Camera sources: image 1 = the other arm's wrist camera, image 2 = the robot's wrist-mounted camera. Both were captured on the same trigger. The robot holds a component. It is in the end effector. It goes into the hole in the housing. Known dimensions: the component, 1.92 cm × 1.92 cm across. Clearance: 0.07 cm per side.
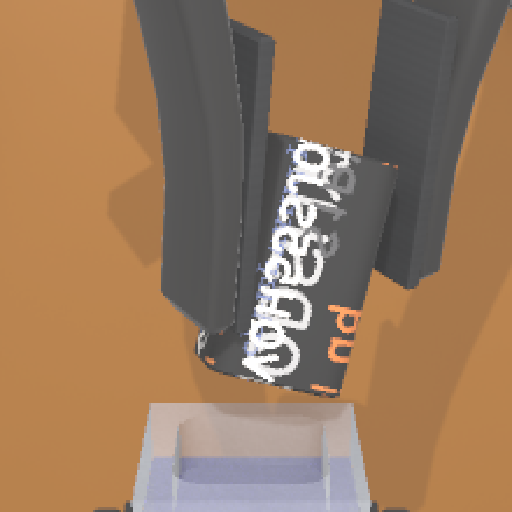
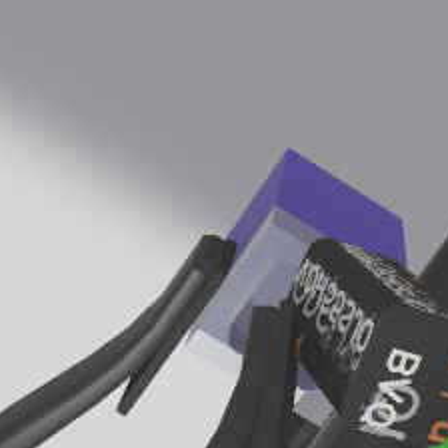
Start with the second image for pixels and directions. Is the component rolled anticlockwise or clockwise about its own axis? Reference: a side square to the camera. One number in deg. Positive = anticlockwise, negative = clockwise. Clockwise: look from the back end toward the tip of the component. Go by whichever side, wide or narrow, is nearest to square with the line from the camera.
25
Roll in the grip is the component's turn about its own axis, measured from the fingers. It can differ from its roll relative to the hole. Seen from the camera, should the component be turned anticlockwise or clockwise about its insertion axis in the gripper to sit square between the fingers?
Anticlockwise
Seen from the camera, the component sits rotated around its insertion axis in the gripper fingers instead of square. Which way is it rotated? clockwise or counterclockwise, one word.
clockwise
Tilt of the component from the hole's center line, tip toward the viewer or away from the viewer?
away
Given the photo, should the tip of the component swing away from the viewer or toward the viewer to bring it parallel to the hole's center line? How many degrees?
toward, 7°
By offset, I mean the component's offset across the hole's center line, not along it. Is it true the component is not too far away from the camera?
Yes
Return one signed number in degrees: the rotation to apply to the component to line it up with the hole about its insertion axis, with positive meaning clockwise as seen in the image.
9
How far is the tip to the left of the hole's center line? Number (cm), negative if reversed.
-0.7
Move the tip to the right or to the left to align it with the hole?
left
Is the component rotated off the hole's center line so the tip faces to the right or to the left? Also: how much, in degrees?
left, 20°
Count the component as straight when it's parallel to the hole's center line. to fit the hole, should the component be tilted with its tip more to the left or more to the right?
right
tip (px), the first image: [264, 375]
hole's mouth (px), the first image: [251, 447]
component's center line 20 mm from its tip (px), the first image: [298, 238]
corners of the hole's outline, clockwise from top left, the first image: [179, 415], [323, 415], [332, 484], [170, 484]
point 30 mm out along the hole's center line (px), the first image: [251, 233]
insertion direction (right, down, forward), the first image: [0.00, 0.94, 0.34]
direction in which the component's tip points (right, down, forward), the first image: [-0.25, 0.97, 0.07]
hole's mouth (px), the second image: [297, 328]
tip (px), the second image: [341, 299]
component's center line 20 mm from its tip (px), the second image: [384, 343]
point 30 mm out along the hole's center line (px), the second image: [285, 422]
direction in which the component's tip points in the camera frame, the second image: [-0.35, -0.22, 0.91]
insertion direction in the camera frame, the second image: [0.00, -0.31, 0.95]
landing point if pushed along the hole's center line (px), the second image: [341, 284]
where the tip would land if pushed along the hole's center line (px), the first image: [263, 411]
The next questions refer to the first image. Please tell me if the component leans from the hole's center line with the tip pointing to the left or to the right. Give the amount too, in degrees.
left, 14°
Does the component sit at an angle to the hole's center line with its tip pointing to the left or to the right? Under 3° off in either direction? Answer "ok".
left
